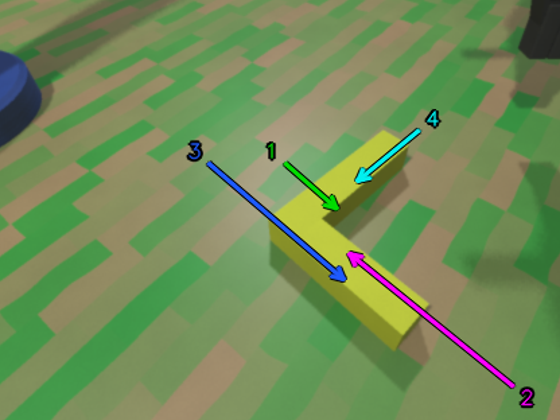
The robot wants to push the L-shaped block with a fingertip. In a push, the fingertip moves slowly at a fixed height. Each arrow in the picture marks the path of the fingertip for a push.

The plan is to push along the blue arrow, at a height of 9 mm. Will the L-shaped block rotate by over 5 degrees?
Yes
